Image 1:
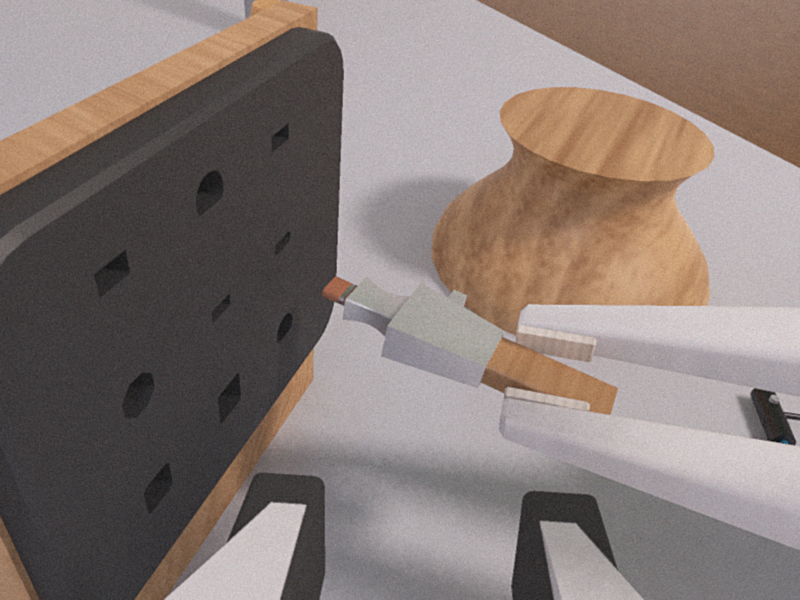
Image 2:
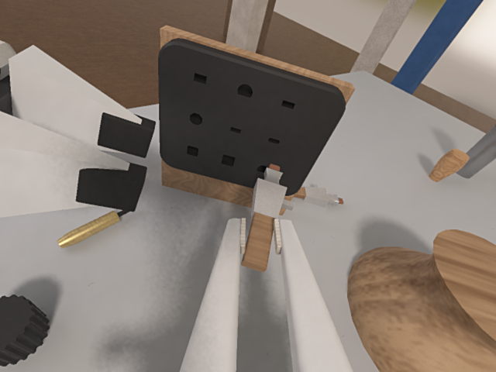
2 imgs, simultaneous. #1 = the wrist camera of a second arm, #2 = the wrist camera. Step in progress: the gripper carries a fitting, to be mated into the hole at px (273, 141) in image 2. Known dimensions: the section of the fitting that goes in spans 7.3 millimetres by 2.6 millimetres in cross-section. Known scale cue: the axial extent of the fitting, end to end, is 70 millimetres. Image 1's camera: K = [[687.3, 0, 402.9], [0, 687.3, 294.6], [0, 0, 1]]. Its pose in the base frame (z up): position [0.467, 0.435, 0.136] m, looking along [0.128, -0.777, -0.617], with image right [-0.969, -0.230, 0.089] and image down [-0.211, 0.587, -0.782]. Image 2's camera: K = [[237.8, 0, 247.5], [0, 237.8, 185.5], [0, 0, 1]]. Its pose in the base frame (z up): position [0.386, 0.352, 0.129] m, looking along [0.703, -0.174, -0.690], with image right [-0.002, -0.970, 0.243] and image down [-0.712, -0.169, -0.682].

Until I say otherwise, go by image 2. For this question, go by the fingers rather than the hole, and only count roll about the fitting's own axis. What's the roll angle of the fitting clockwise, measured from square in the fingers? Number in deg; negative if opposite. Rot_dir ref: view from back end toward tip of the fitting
12
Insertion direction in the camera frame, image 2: [0.11, -0.69, 0.72]
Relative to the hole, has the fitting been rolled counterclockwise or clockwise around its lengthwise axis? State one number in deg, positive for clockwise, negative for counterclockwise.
0
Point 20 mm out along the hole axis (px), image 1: [364, 266]
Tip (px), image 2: [274, 166]
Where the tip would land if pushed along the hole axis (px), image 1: [293, 275]
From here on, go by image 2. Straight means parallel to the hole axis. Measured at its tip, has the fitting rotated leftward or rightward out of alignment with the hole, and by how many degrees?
Rightward, 6°
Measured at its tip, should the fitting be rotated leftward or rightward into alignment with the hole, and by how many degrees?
Leftward, 6°
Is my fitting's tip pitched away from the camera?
No.
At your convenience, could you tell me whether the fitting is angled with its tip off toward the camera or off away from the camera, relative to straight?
Toward
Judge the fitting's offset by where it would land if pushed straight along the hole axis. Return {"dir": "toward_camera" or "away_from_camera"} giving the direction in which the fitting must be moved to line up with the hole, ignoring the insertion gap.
{"dir": "toward_camera"}
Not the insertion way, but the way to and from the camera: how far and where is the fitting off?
13 mm too far from the camera
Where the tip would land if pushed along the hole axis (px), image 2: [275, 157]
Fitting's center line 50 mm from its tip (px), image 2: [261, 230]
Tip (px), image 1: [329, 286]
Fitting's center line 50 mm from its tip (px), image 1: [523, 373]
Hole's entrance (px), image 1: [282, 243]
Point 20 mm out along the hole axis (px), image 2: [272, 159]
